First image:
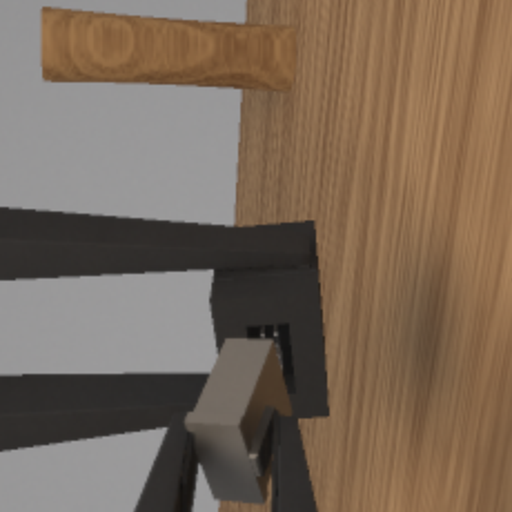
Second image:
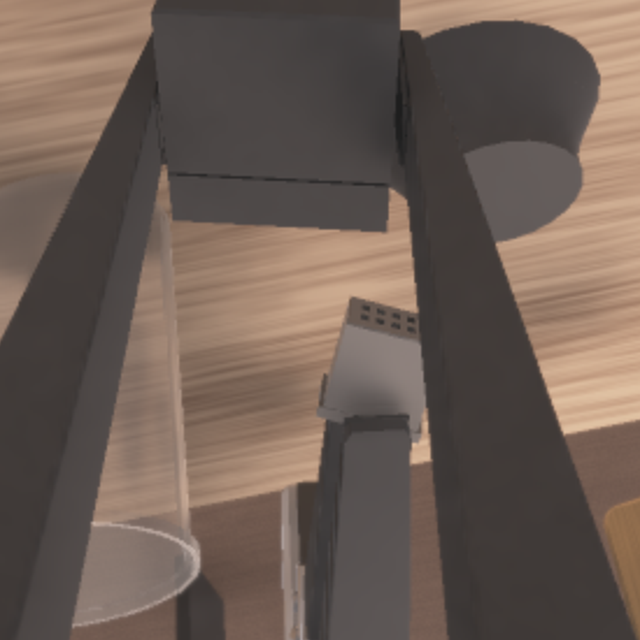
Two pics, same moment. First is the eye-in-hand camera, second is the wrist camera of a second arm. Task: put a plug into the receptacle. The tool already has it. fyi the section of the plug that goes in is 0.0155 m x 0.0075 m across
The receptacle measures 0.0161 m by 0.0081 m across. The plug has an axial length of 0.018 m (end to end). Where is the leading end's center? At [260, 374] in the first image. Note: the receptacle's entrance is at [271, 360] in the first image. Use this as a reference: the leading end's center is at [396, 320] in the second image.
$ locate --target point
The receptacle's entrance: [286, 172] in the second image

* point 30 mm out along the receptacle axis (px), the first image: [268, 456]
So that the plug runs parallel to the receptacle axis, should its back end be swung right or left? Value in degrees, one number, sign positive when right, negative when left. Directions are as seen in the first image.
14
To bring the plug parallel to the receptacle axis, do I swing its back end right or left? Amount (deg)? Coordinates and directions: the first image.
right, 14°
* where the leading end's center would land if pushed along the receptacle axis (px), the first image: [265, 282]
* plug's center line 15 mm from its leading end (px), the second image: [373, 397]
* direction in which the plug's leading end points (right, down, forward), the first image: [0.27, -0.69, 0.68]
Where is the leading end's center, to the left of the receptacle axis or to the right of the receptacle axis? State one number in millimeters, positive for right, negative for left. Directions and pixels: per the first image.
-1.8
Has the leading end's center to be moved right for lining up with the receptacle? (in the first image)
yes
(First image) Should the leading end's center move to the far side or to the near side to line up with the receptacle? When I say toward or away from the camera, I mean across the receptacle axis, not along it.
far side
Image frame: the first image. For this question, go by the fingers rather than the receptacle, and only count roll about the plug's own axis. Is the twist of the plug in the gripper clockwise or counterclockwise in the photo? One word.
counterclockwise
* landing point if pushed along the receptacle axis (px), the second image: [407, 175]
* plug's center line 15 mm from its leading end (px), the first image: [232, 447]
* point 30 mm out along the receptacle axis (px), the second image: [288, 312]
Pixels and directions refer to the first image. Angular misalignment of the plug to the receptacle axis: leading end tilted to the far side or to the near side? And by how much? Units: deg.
near side, 14°
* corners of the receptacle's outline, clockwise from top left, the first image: [246, 326], [288, 323], [296, 393], [255, 396]
